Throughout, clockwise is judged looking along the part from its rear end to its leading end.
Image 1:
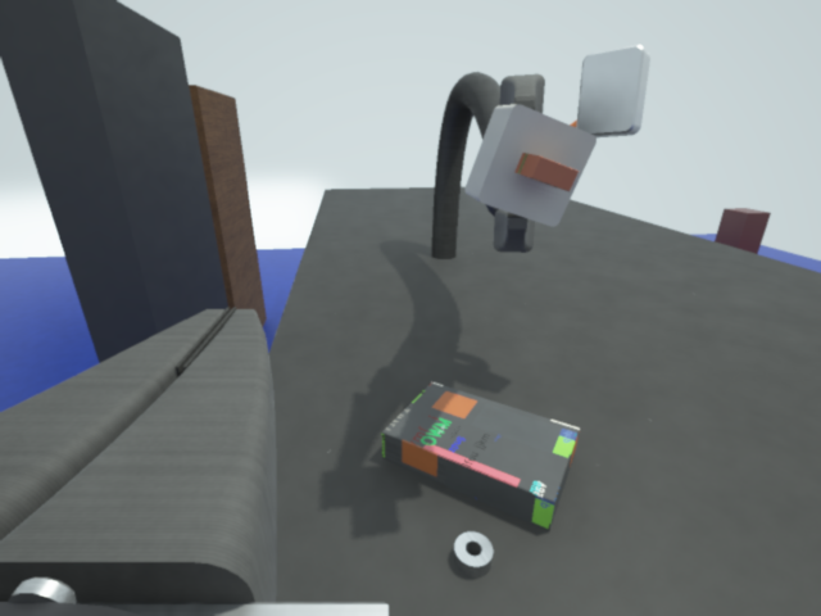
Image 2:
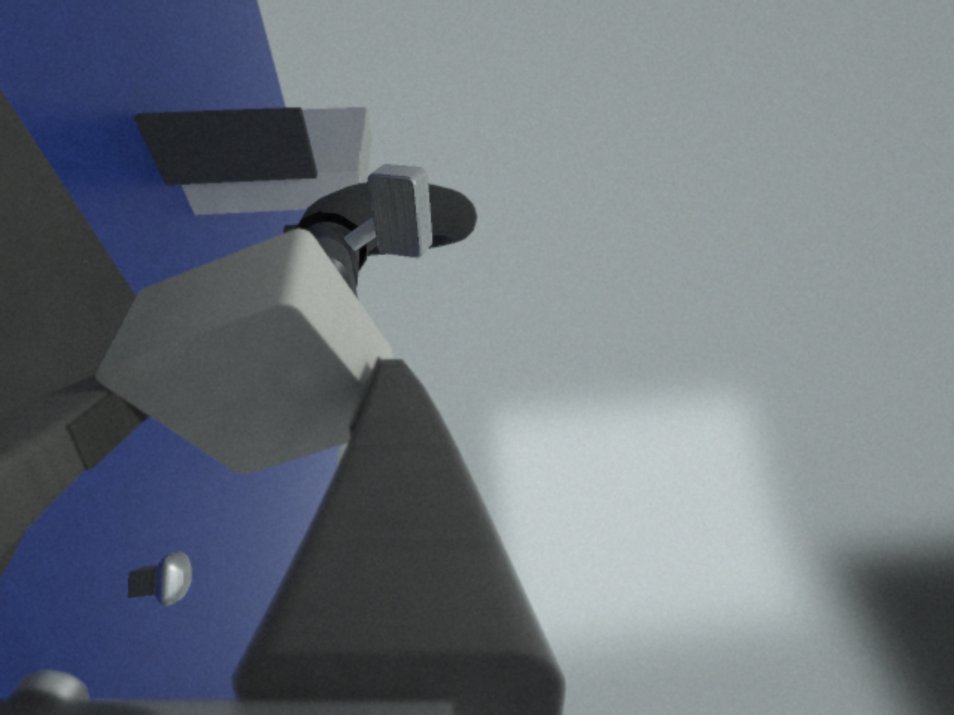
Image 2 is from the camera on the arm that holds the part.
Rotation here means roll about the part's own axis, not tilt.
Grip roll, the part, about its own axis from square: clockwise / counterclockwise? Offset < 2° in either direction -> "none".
counterclockwise
